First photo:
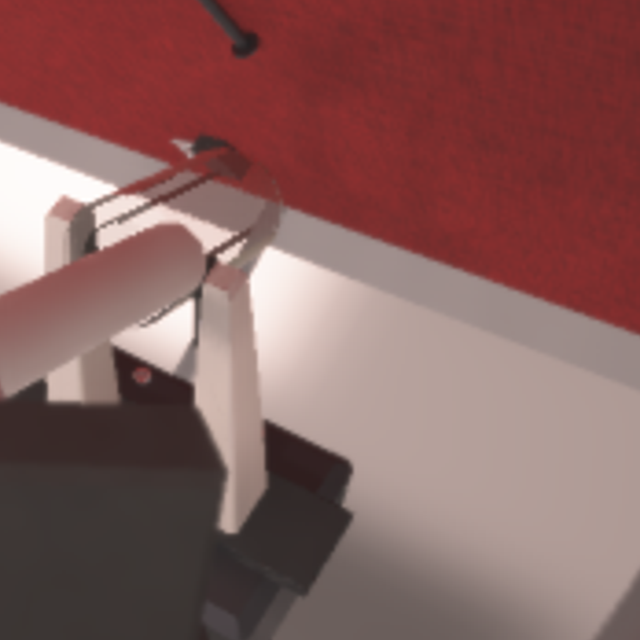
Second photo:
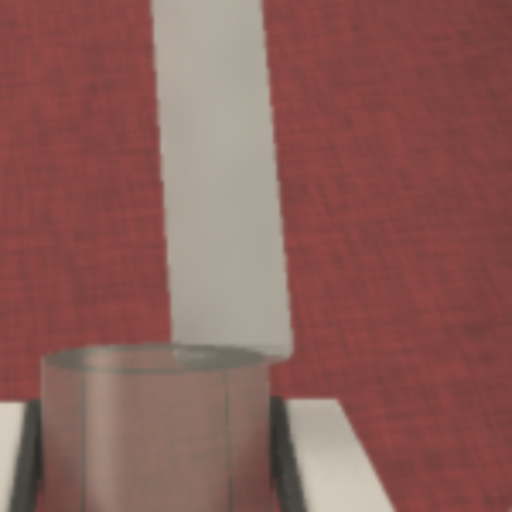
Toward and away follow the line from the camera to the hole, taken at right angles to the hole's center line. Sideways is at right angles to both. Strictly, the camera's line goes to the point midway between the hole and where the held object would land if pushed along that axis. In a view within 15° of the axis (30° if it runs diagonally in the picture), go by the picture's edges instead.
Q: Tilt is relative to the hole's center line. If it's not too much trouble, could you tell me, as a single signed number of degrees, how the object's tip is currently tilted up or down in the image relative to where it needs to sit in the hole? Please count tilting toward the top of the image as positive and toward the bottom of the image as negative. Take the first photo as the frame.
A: -2°
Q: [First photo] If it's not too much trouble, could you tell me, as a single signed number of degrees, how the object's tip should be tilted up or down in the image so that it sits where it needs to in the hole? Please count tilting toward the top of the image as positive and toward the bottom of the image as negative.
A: +2°
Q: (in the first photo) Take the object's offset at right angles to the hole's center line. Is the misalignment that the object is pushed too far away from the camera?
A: No
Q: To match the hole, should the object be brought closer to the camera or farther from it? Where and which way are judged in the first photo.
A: Farther
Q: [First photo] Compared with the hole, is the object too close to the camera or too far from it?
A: Too close
